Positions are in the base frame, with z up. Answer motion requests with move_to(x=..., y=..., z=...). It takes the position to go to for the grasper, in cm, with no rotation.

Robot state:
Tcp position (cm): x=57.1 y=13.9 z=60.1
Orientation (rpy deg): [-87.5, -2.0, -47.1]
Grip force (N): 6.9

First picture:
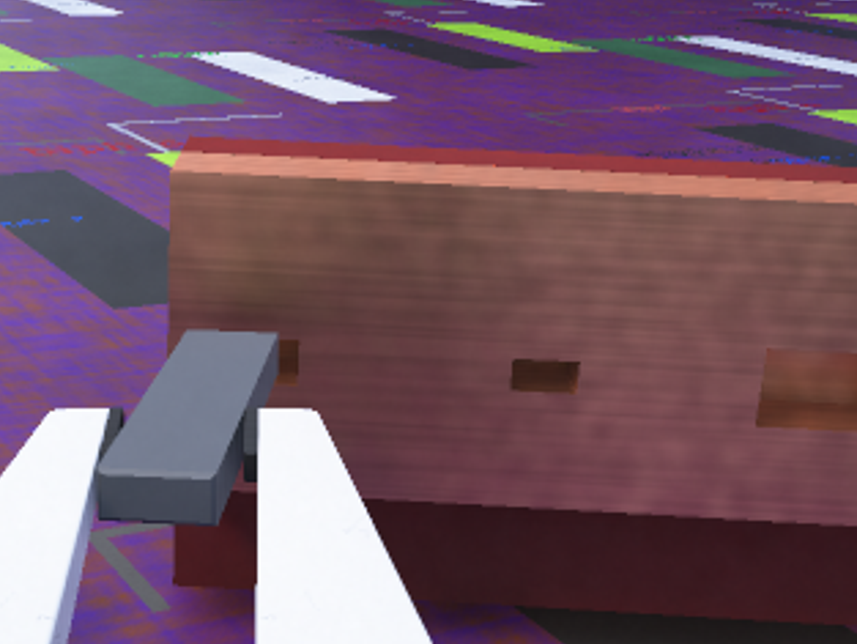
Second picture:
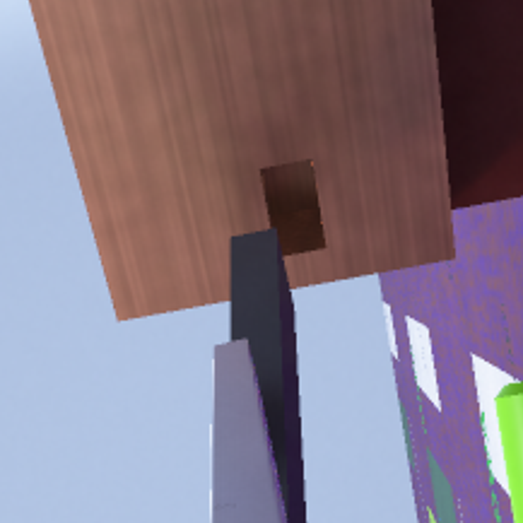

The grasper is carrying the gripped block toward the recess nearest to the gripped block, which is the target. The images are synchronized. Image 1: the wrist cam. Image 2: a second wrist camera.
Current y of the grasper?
13.9
